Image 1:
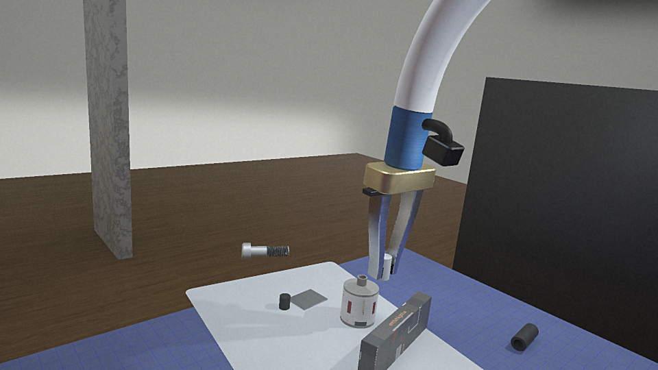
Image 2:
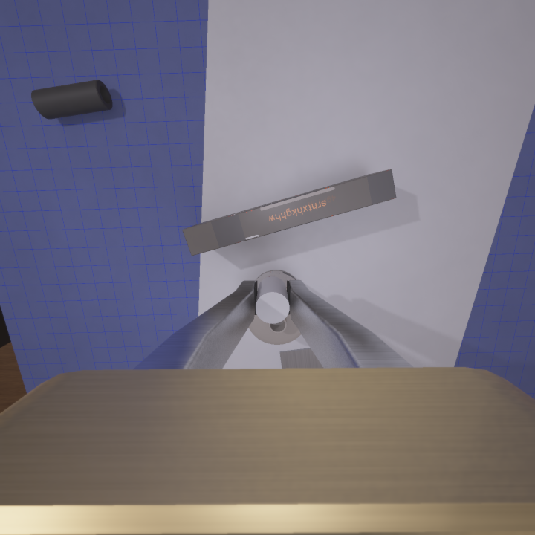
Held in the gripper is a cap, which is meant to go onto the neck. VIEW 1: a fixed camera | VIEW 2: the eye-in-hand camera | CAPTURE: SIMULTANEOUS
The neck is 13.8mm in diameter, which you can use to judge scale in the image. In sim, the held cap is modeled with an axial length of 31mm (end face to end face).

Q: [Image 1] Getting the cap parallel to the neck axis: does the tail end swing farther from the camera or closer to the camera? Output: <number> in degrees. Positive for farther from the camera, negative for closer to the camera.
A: 0
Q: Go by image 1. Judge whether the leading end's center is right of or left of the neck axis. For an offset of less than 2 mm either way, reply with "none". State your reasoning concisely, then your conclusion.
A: Leading end at (381, 277), neck at (362, 276)
Gap along the axis ≈ 12.2 mm
Pushed straight on, it lands at (380, 285)
Its miss has a component of 19.4 px right
Scale that way ≈ 0.73 px/mm
Offset = 19.4 / 0.73 = 26.6 mm
=> right
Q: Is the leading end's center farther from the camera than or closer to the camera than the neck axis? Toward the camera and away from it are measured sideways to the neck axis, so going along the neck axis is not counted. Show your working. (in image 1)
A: Image 1: leading end at (381, 277), neck at (362, 276)
Image 2: leading end at (272, 289), neck at (277, 325)
Let g be the gap along the axis, d the offset away from image 1's camera, and s the offset to the right in image 1
s ≈ 26.6 mm
In image 1 it looks 2.6 mm out along the axis: 0.9 g + 0.44 d - 0.01 s = 2.6
In image 2 it looks -2.4 mm across the axis (right is positive): -0.78 d - 0.63 s = -2.4
Solving: g = 12.2 mm, d = -18.4 mm
=> closer
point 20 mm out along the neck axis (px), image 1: (363, 263)
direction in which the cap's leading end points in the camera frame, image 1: [-0.09, 0.96, 0.25]
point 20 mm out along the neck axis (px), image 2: (278, 338)
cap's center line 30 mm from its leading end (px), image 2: (272, 307)
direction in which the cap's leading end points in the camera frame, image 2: [0.00, -0.25, 0.97]
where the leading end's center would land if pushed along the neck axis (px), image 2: (272, 284)
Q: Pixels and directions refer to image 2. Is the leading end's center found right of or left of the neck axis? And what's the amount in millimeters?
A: left, 3.0 mm
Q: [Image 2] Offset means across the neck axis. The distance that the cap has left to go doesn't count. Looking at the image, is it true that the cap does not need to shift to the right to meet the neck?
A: No
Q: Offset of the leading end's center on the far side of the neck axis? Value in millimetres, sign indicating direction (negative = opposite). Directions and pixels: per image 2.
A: -32.2
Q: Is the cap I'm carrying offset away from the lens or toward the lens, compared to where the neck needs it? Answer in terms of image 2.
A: It's offset toward the lens.
